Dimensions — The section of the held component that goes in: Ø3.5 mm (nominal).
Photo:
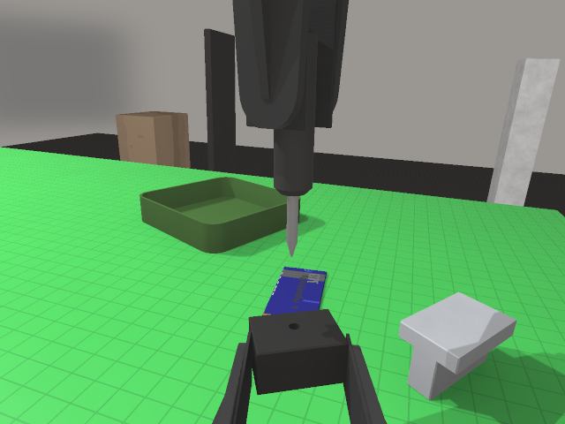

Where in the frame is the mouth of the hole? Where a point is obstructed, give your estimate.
[294, 326]
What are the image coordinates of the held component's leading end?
[291, 256]
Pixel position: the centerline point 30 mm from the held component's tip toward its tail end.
[293, 164]
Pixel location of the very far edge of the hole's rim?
[294, 323]
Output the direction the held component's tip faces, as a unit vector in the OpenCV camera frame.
[-0.01, 0.96, 0.29]
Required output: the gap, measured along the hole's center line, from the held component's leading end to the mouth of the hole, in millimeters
30 mm
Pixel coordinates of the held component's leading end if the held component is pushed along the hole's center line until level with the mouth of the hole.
[290, 337]
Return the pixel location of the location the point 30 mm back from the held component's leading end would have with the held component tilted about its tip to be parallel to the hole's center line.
[293, 164]
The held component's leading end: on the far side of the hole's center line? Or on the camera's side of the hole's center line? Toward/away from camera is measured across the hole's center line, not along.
camera's side
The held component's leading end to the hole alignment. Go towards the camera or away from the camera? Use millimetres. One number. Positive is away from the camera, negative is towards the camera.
7
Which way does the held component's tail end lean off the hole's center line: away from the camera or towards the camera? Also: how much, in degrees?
0.0°
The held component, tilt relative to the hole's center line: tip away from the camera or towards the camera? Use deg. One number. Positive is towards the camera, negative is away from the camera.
0.0
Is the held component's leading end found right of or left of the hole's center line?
left
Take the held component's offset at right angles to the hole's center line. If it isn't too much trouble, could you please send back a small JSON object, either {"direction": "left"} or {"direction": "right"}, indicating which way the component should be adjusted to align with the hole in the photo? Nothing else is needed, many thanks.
{"direction": "right"}
